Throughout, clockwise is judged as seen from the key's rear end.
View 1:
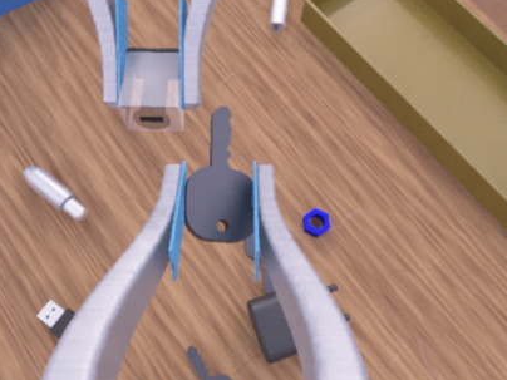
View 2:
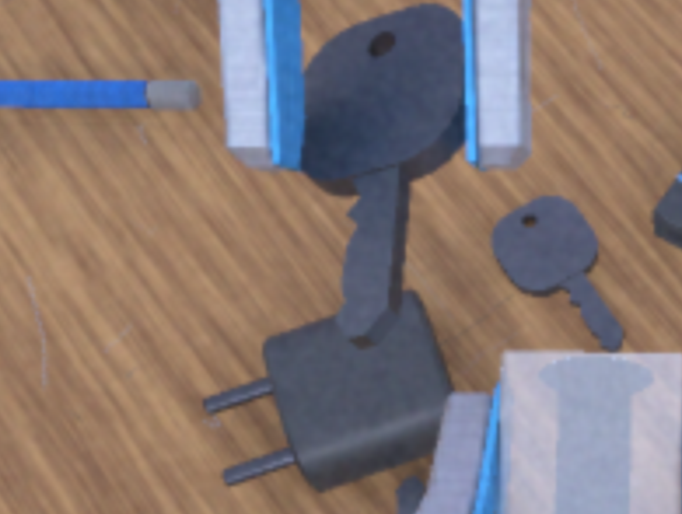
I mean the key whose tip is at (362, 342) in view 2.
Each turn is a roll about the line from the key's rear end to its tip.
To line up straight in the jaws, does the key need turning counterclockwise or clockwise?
counterclockwise
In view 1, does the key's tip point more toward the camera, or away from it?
away
